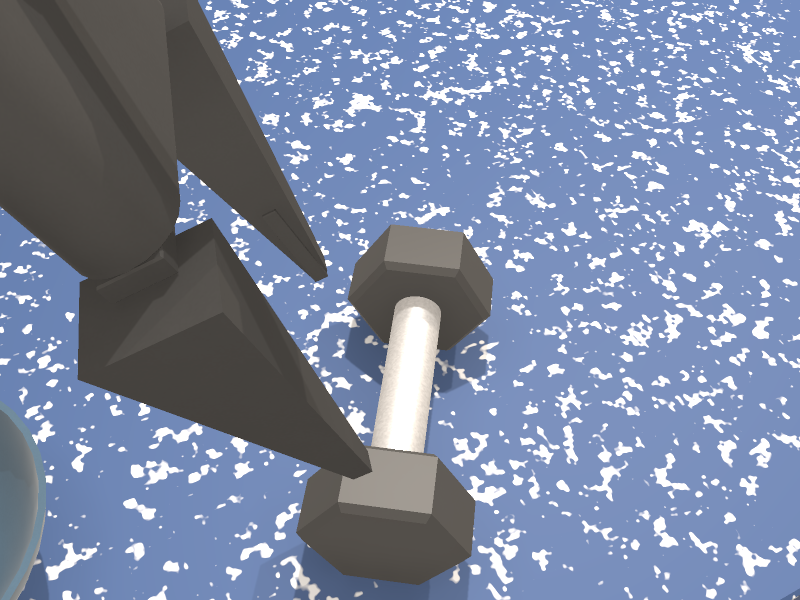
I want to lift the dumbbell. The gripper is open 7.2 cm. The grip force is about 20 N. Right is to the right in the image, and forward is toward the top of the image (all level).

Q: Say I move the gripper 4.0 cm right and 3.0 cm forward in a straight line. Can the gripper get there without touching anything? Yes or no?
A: Yes
